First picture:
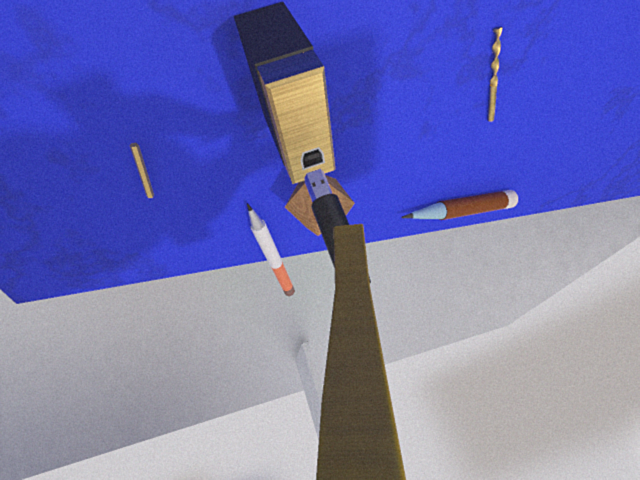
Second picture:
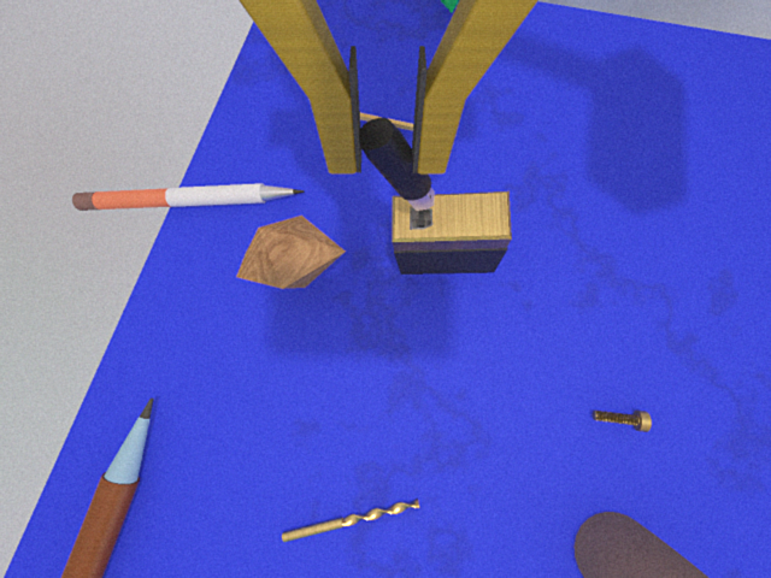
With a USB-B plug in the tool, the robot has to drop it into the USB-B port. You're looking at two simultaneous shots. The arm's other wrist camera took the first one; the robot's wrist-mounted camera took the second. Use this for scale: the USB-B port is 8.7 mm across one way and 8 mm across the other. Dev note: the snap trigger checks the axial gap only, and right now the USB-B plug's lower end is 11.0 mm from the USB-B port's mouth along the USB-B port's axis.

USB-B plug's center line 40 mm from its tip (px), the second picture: (385, 146)
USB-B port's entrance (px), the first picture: (312, 158)
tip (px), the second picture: (425, 199)
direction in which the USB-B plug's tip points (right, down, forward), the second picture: [0.39, 0.20, 0.90]
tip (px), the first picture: (313, 175)
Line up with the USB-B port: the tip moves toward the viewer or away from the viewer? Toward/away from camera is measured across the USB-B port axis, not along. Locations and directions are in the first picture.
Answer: away
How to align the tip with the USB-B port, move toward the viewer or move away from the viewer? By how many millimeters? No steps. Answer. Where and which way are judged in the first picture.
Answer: away, 2 mm
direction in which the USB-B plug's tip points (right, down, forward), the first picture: [-0.34, -0.90, 0.29]
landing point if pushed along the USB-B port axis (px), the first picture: (305, 156)
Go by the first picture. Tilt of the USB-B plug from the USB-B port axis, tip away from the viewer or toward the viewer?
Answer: toward
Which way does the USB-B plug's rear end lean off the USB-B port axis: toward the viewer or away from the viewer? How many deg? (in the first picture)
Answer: away, 16°
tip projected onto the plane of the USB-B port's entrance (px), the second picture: (425, 211)
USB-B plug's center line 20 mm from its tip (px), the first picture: (331, 219)
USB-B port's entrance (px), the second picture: (421, 217)
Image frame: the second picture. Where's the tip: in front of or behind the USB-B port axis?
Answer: behind
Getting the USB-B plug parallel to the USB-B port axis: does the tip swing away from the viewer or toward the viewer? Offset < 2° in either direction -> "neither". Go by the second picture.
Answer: neither
